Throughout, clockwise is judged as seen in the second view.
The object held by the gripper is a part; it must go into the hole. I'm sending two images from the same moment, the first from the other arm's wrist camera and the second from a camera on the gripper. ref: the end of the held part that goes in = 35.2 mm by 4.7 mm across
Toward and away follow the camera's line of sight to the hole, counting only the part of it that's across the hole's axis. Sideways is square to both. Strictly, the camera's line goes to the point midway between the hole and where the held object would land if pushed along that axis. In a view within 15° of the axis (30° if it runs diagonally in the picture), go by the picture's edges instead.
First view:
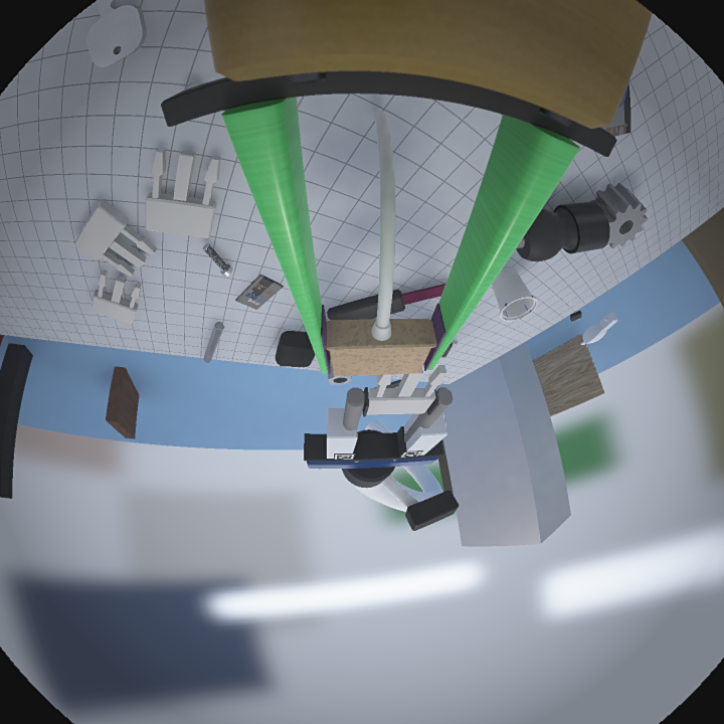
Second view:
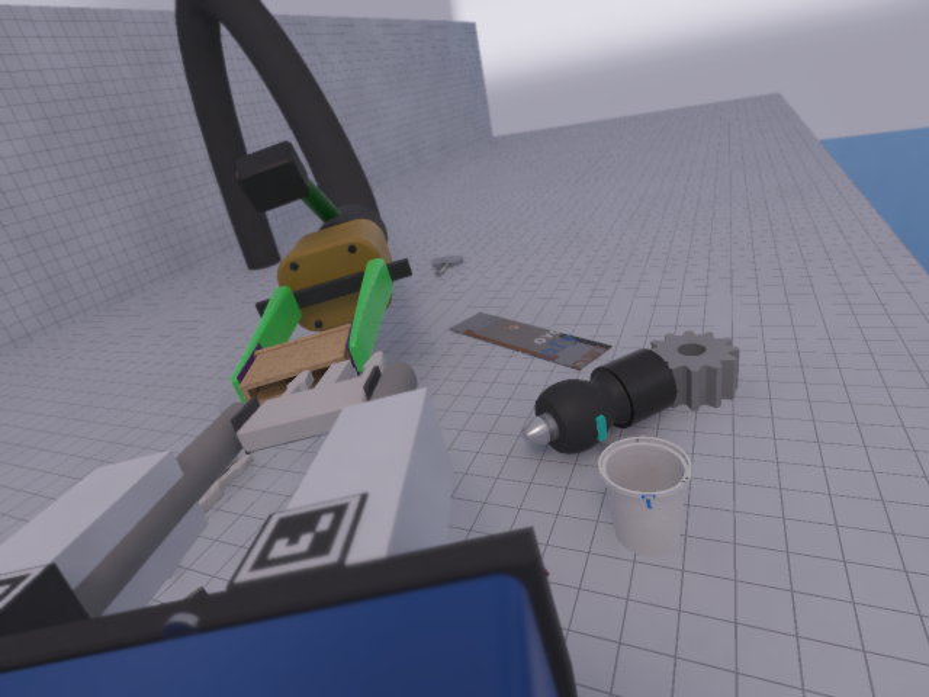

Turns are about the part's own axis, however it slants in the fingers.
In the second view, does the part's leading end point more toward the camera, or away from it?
Away
